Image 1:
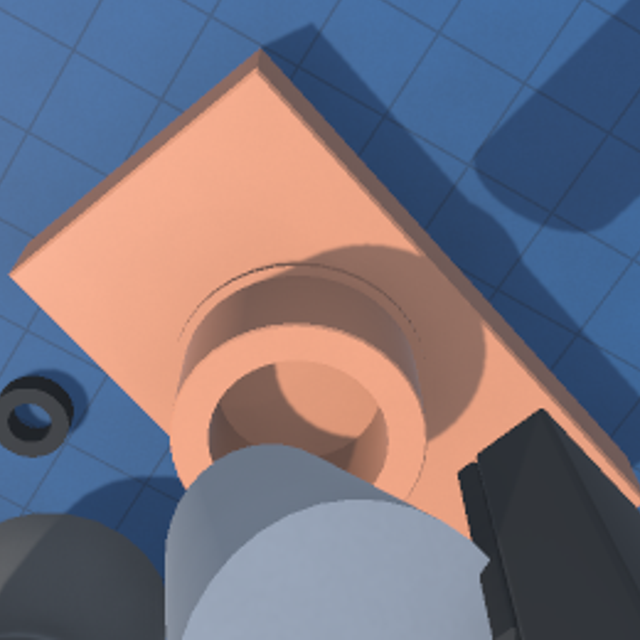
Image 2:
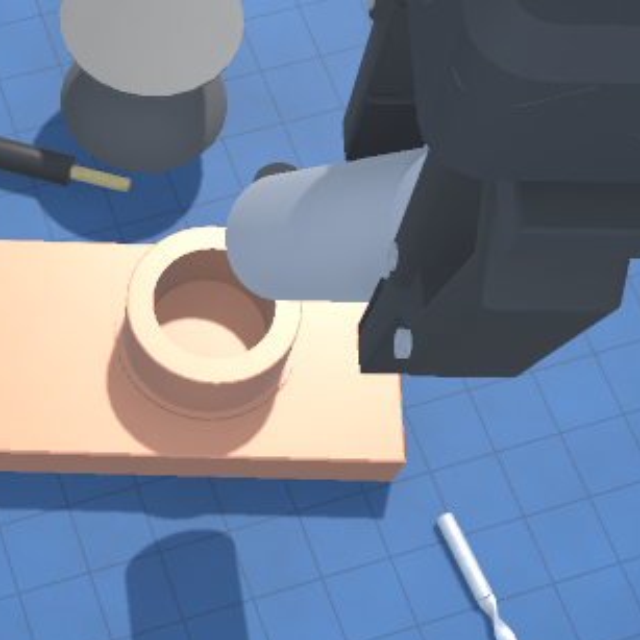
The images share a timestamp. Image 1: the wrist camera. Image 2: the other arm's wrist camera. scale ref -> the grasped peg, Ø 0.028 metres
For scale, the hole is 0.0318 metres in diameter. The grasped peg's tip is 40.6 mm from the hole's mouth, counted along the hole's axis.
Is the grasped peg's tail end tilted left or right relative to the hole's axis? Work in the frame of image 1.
Right
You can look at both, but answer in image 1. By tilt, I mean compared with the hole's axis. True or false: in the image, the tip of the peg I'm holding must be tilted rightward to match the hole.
True
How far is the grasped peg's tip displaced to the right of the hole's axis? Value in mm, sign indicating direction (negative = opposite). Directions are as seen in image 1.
-3.8
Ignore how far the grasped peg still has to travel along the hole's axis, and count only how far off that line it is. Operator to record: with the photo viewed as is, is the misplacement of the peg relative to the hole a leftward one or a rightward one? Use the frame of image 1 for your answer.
Leftward
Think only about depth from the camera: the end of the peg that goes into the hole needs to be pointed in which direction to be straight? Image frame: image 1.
Toward the camera
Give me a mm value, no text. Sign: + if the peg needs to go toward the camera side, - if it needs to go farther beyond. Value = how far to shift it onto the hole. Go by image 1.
-11.0
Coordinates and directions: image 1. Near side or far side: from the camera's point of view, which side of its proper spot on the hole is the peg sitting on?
Near side
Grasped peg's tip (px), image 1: [269, 555]
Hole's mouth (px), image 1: [298, 441]
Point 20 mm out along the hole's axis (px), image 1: [296, 520]
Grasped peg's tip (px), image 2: [281, 237]
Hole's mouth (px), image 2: [214, 302]
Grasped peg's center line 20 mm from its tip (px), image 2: [325, 234]
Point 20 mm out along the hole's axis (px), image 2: [223, 263]
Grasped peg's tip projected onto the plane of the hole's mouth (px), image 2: [255, 320]
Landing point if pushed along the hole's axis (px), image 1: [278, 384]
